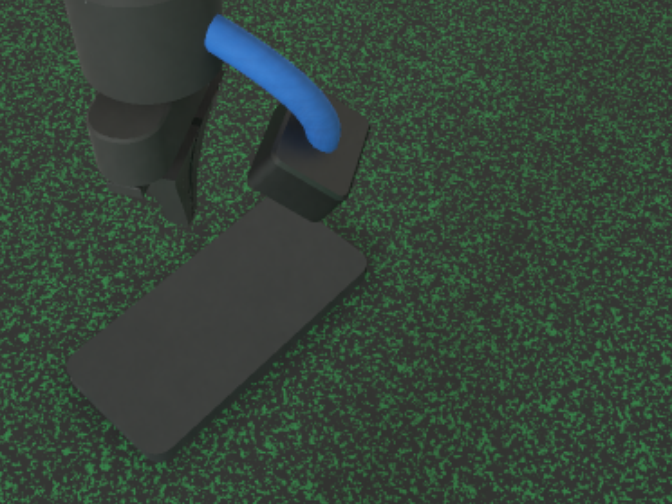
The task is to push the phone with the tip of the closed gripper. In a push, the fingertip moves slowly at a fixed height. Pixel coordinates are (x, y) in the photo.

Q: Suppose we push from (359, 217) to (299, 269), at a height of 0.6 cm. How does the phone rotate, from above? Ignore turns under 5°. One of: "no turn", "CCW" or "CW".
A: no turn
